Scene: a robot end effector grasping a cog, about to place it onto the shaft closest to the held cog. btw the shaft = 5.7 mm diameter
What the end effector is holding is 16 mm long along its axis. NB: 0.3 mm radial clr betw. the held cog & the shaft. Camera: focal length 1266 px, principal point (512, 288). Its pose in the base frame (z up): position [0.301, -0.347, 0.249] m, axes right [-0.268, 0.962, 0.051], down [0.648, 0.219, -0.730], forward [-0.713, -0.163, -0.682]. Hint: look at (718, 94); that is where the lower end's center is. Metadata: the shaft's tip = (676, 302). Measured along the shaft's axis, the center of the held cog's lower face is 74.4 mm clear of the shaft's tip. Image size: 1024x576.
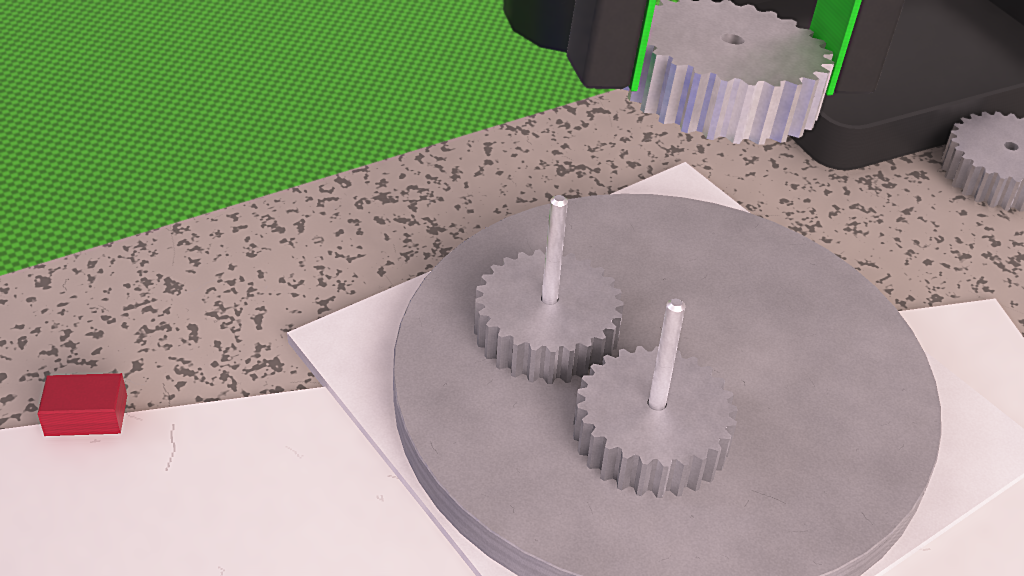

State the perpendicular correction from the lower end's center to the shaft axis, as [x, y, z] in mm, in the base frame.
[1.3, -0.4, 0.0]
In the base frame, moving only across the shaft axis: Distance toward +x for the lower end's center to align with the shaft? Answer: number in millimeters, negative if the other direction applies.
1.3
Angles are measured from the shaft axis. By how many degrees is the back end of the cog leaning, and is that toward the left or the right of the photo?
3°, toward the right.
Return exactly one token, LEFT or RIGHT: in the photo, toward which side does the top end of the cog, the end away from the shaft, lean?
RIGHT
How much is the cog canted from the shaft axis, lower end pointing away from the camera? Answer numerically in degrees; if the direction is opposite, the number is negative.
-9
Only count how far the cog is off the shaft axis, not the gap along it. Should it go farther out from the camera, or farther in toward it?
Farther in toward the camera, 1.3 mm.
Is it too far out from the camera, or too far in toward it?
Too far out from the camera, 1.3 mm.
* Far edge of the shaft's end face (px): (677, 298)
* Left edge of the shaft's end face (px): (671, 301)
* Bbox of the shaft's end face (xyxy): [671, 298, 682, 306]
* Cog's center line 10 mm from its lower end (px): (727, 60)
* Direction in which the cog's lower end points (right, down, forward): [-0.13, 0.81, 0.57]
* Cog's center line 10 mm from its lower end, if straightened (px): (724, 62)
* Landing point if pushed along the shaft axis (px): (678, 300)
